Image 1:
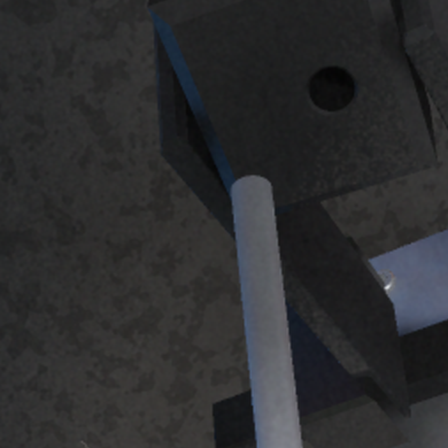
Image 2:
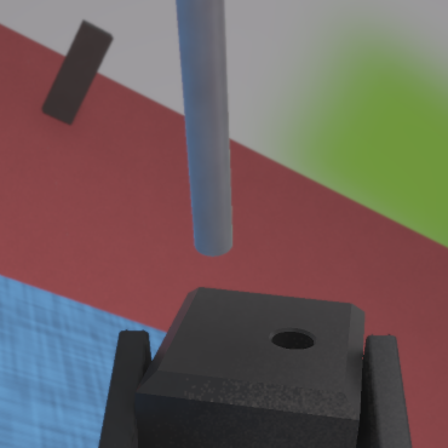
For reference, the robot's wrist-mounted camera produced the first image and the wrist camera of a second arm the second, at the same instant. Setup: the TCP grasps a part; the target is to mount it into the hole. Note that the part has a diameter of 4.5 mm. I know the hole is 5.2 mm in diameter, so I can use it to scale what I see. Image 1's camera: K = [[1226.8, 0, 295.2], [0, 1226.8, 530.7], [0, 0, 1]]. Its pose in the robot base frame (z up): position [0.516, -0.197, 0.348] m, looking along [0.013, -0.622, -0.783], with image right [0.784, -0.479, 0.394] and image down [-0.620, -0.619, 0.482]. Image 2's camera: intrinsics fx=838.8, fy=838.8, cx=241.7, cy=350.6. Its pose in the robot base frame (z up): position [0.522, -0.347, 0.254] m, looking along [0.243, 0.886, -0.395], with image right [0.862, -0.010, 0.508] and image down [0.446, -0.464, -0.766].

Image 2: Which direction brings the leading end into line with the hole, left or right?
right

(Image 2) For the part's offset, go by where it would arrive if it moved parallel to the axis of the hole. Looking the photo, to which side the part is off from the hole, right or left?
Left

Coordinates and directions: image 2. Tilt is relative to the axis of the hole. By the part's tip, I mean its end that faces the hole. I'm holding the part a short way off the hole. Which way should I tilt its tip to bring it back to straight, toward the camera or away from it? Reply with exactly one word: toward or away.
toward

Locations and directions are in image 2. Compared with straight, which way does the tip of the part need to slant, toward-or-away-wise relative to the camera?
Toward the camera

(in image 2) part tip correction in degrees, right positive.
-3

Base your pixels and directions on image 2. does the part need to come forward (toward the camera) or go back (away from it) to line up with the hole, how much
back, 1.0 mm

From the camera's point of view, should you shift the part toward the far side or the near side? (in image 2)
The far side
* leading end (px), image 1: (251, 189)
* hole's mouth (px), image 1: (331, 91)
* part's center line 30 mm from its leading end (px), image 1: (277, 430)
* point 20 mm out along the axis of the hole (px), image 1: (333, 182)
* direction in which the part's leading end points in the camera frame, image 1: [-0.10, -0.91, 0.40]
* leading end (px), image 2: (213, 243)
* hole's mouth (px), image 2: (293, 338)
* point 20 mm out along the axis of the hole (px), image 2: (307, 180)
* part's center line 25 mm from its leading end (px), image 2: (202, 42)
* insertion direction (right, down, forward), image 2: [-0.05, 0.89, 0.46]
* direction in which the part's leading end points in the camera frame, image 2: [0.02, 0.66, 0.75]
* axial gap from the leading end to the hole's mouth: 12.2 mm
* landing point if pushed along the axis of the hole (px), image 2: (210, 336)
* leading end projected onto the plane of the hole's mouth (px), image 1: (255, 134)
